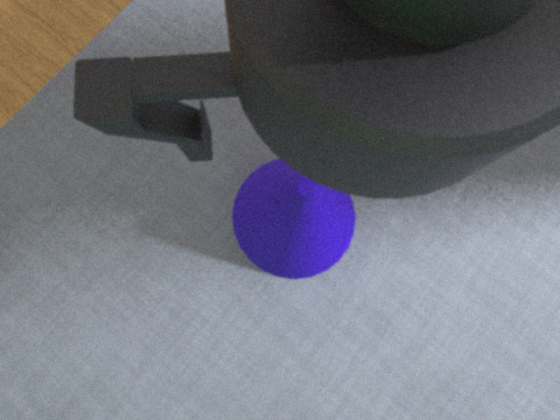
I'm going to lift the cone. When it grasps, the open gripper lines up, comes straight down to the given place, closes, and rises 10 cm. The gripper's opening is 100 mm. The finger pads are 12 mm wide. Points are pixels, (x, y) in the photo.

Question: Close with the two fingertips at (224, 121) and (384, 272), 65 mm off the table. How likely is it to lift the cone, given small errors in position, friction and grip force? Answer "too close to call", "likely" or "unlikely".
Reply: likely
